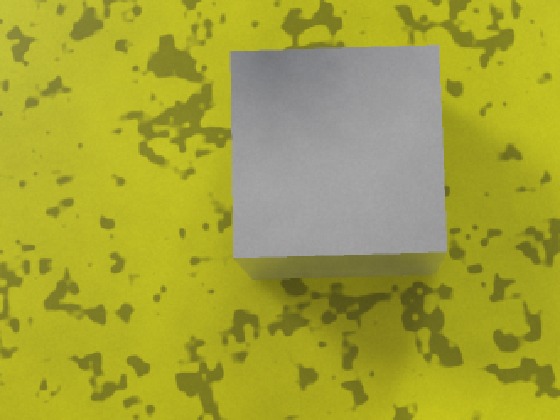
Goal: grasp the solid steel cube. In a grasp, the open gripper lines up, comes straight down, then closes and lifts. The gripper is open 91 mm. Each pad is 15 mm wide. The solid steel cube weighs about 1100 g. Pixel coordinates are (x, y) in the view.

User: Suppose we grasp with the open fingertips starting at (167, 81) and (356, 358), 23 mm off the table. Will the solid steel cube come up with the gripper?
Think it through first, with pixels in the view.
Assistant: Way in: clear.
The fingers overlap it by 29 mm from their tips.
They meet a corner or a slope.
That's too steep for friction to hold.
Answer: No.
